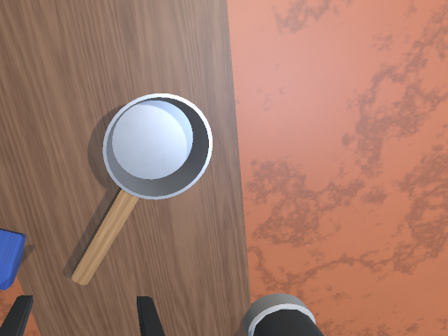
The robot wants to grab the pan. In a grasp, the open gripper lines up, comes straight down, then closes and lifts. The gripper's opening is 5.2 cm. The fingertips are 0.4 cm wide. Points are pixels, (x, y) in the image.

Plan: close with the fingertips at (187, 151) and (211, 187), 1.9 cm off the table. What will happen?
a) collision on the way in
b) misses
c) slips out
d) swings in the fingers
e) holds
d
